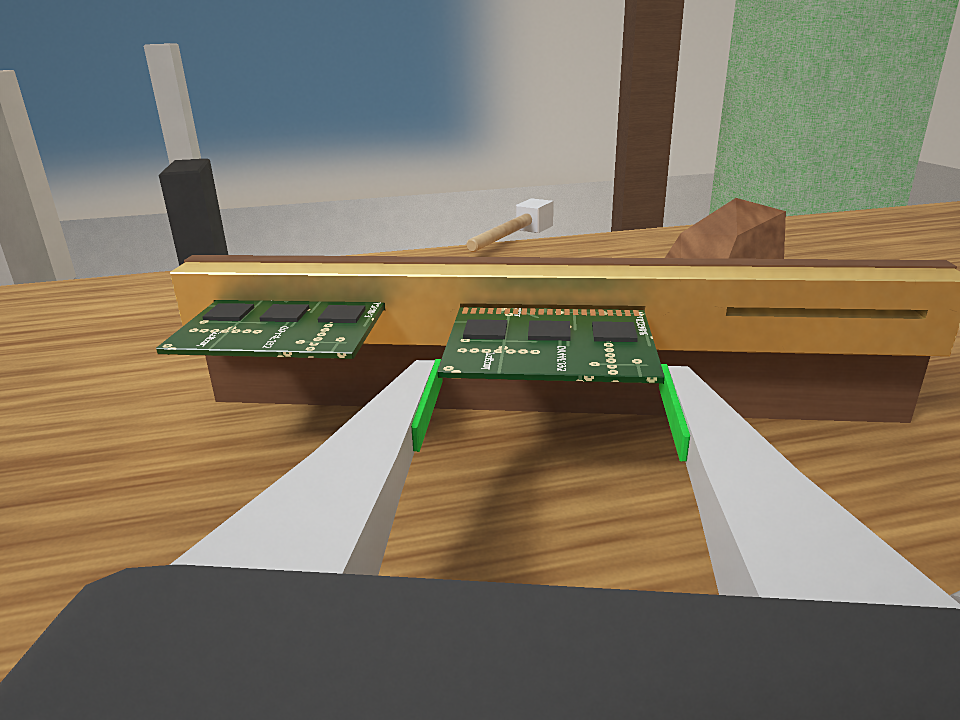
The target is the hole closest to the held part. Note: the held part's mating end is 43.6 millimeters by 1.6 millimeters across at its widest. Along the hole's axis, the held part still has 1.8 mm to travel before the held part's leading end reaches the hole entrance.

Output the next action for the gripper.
It's lined up and straight, so push it straight in.
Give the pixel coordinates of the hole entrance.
(551, 309)
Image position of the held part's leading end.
(550, 311)
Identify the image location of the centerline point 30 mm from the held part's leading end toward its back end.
(549, 367)
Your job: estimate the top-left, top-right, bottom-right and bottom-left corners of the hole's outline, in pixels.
(460, 303), (645, 305), (644, 314), (460, 311)
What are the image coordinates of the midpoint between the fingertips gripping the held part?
(549, 372)
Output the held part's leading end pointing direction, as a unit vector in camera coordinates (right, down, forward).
[0.10, -0.44, 0.89]
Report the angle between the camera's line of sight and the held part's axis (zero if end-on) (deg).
22 degrees
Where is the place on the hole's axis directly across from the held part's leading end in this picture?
(551, 311)
